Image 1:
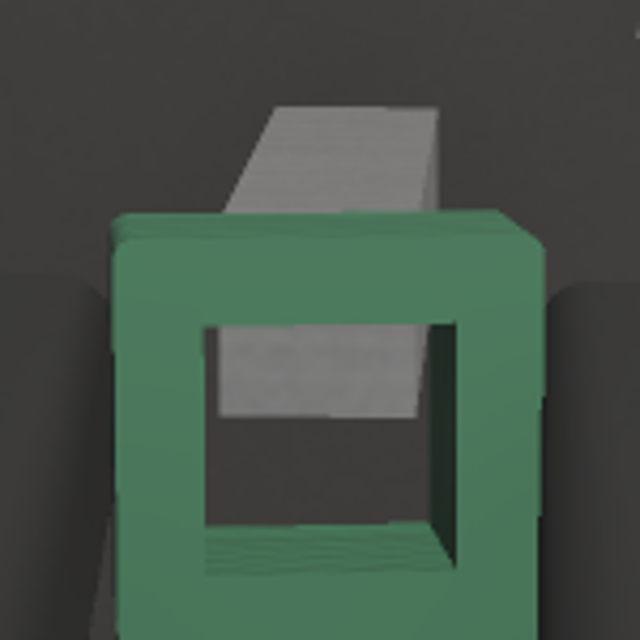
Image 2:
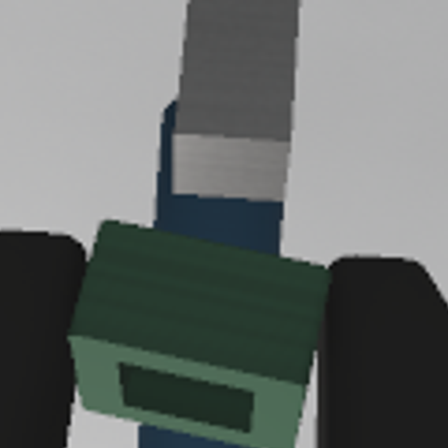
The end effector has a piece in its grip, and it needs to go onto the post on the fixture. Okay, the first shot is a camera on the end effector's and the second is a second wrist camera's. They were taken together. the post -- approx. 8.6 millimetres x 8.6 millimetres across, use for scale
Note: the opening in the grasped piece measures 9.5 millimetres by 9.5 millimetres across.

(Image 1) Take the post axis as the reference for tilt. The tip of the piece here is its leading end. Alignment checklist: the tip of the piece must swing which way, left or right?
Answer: right
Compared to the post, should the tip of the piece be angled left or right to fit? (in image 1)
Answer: Right.
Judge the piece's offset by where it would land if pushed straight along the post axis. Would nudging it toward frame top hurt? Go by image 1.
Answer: No
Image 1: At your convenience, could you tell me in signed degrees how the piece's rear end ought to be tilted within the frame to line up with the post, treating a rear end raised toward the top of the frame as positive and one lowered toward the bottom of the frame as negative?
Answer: -5°
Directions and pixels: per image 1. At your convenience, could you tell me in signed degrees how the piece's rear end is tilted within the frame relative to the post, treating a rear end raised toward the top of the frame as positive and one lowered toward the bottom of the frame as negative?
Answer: +5°
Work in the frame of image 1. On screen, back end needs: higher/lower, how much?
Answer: Lower, 5°
